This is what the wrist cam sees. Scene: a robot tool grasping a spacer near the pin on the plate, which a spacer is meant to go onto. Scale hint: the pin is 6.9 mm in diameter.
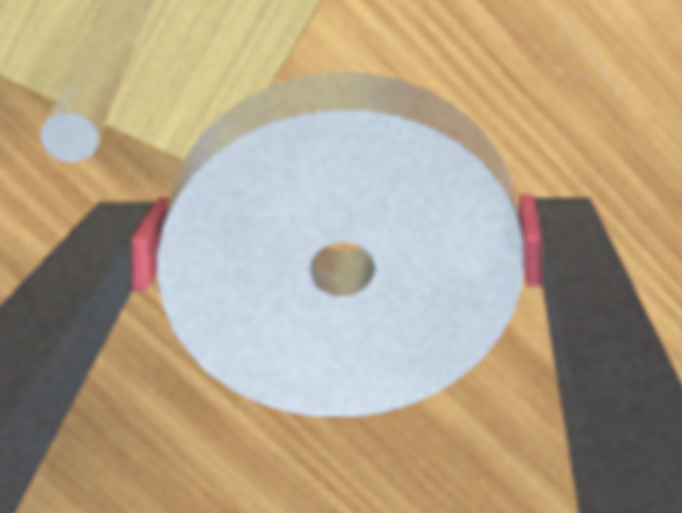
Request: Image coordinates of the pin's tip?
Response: (69, 137)
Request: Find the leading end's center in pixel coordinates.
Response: (343, 223)
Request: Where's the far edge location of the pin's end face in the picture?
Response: (64, 160)
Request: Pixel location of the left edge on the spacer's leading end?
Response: (171, 190)
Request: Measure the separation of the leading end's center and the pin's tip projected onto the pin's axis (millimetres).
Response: 6.6
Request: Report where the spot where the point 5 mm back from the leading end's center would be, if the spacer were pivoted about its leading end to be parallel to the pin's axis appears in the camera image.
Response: (340, 250)
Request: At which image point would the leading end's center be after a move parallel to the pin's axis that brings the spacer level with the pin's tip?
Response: (346, 190)
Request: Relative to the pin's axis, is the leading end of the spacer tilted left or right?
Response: Left
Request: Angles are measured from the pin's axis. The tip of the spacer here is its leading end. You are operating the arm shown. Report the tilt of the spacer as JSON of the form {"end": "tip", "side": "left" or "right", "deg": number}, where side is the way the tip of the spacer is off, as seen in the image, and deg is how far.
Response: {"end": "tip", "side": "left", "deg": 3}
